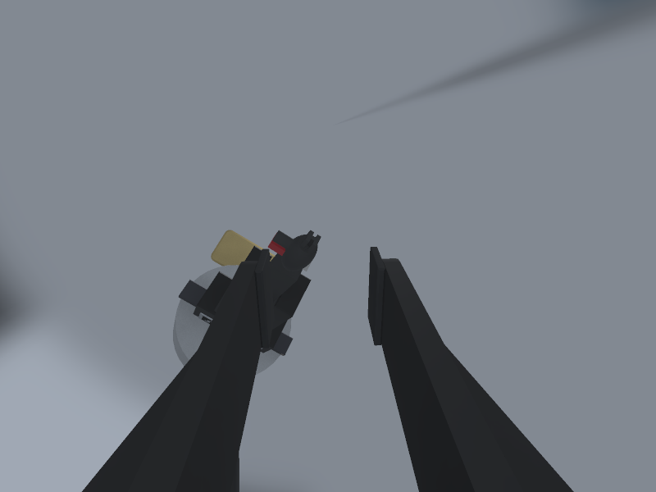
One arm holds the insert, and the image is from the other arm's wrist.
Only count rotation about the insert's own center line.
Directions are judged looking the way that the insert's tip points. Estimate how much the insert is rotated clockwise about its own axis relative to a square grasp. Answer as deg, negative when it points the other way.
0
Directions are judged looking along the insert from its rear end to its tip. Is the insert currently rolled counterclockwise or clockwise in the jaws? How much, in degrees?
0 degrees
